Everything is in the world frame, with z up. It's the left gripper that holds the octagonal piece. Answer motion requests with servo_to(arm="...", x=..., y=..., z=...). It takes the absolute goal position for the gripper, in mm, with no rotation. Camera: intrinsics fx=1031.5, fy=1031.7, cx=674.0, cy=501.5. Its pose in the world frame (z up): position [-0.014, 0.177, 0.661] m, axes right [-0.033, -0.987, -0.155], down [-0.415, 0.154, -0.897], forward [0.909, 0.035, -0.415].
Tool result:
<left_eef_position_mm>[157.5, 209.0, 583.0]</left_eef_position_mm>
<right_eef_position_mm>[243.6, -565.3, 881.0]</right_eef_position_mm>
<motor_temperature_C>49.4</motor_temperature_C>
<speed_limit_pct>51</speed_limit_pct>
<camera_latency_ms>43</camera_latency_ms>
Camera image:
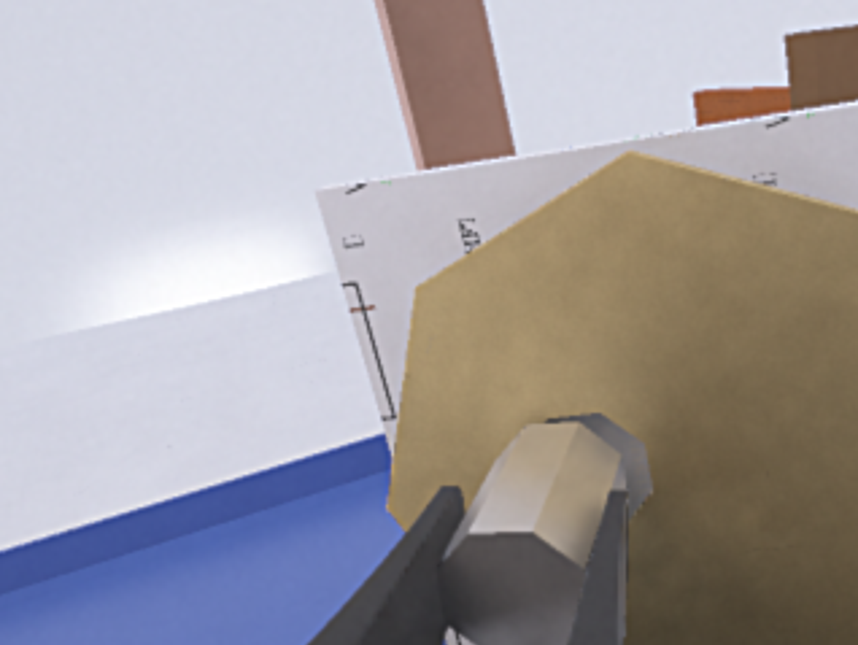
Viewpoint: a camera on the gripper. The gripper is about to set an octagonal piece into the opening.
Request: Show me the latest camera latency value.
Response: 43 ms
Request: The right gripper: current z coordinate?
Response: 881.0 mm
